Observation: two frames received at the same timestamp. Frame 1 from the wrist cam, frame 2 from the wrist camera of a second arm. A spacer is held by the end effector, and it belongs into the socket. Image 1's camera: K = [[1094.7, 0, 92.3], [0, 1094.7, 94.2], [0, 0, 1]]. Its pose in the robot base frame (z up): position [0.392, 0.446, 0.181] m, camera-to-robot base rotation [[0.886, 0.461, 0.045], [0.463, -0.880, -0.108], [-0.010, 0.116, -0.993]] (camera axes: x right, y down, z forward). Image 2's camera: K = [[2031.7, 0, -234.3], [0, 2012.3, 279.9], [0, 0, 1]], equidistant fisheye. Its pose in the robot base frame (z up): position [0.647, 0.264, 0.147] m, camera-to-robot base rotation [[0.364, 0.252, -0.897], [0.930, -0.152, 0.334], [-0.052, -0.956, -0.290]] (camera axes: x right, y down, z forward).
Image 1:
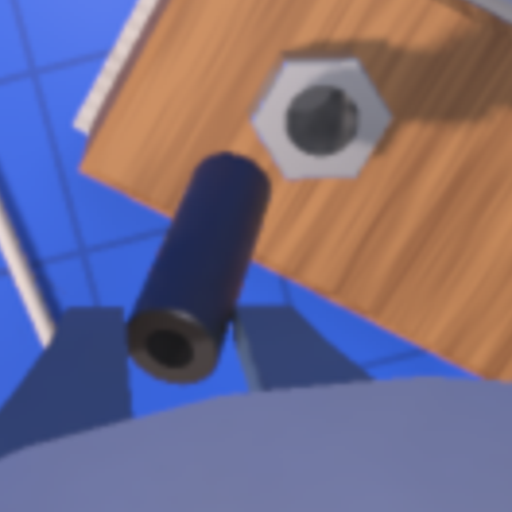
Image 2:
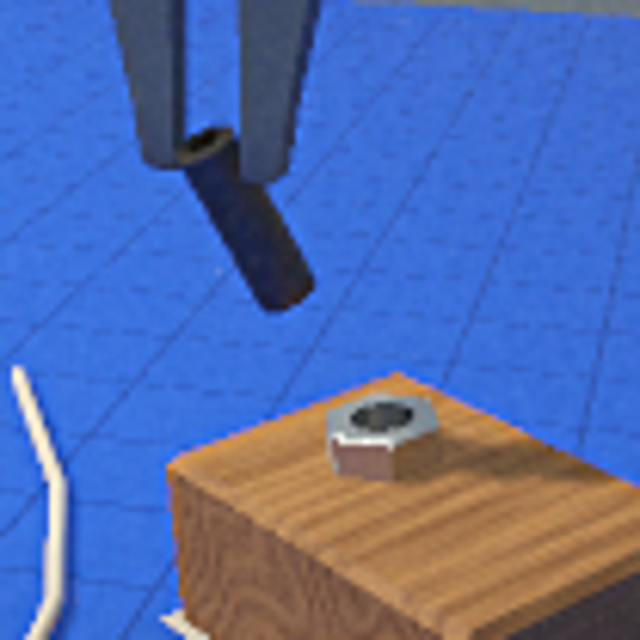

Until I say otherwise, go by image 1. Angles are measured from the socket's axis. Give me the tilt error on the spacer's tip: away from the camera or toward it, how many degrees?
Toward the camera, 11°
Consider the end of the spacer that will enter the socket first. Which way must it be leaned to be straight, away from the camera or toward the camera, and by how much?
Away from the camera, 11°
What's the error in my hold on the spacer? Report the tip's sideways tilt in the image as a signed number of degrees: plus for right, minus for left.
19°
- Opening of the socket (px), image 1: [321, 121]
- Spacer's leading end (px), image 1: [231, 186]
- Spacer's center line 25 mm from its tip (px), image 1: [176, 331]
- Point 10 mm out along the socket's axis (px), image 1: [332, 142]
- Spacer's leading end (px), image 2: [288, 293]
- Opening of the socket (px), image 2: [382, 417]
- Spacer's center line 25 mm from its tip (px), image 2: [211, 156]
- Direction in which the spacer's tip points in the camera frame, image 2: [0.53, 0.78, 0.33]
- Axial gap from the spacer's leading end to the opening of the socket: 20 mm
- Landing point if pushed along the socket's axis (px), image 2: [299, 414]
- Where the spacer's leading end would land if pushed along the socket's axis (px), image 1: [224, 139]
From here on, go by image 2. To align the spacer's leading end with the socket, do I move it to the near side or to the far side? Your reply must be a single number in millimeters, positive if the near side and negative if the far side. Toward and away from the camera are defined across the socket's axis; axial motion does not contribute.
3
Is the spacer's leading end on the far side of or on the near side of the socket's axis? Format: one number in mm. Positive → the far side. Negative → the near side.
3
